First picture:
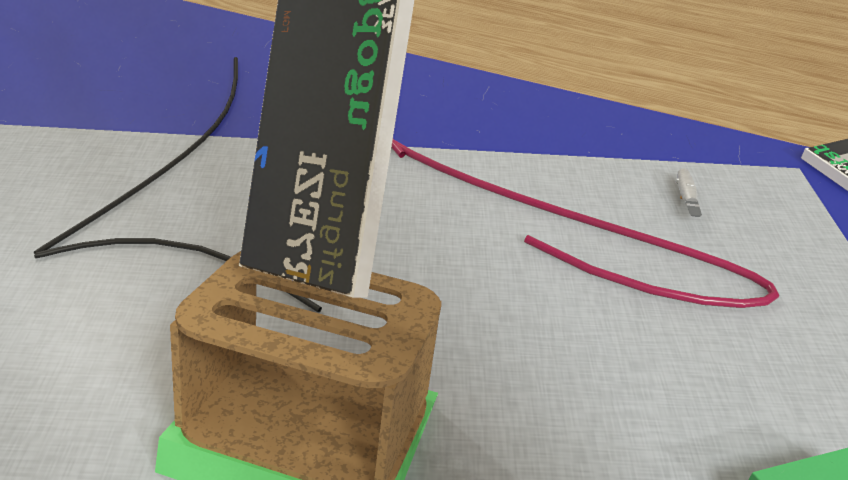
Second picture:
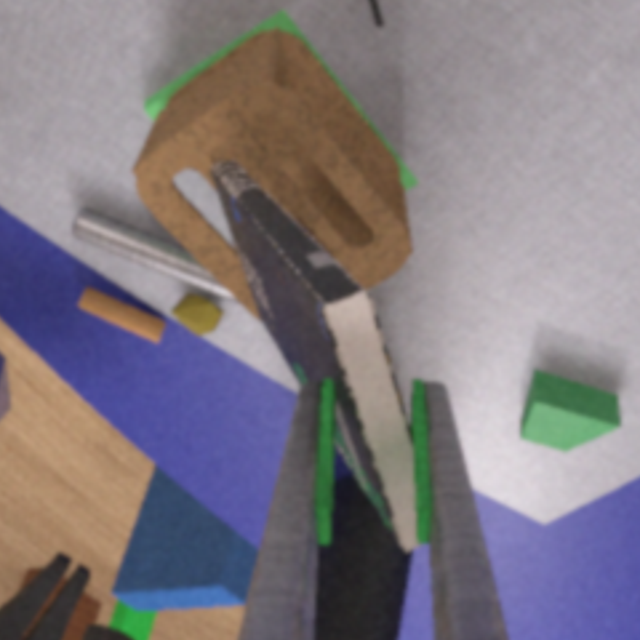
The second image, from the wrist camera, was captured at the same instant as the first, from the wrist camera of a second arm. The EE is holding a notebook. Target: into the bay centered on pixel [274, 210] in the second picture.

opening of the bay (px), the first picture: [310, 302]
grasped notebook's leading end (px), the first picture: [298, 280]
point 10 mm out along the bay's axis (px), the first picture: [311, 277]
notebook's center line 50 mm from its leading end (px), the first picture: [321, 133]
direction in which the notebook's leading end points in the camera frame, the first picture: [-0.16, 0.99, 0.06]
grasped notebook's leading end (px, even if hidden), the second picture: [248, 242]
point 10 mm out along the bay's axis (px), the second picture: [272, 227]
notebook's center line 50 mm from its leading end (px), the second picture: [286, 296]
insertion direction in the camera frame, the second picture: [-0.03, -0.48, 0.88]
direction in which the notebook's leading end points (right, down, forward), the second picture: [-0.33, -0.17, 0.93]
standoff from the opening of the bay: 13.0 mm
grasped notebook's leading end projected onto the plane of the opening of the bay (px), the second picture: [252, 219]
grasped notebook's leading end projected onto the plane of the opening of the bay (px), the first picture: [297, 312]

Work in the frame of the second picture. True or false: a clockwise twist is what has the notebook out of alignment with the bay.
True

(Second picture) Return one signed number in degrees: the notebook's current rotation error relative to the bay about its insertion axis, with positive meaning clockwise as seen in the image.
23

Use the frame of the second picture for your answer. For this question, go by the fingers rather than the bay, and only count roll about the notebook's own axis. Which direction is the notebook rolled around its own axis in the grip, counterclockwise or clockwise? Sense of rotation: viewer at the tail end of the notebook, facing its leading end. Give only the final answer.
counterclockwise

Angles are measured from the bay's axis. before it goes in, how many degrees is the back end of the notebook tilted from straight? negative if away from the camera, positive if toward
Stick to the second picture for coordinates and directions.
+21°

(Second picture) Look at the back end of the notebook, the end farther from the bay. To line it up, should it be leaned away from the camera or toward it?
Away

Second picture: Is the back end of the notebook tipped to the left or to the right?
right

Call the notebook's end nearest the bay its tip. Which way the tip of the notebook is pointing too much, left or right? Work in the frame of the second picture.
It points too much to the left.

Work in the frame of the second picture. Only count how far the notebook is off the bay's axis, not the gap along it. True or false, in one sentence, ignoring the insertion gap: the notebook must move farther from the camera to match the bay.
False, it must not move farther from the camera.

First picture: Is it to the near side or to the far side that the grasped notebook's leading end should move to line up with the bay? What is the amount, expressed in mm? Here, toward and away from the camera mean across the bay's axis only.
far side, 6.8 mm

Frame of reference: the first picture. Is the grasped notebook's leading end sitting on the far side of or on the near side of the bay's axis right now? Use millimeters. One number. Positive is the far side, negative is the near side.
-6.8

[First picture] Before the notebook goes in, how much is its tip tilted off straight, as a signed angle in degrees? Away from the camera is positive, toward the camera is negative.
-24°

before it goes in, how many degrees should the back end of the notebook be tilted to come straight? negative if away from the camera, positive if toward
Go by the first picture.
+24°
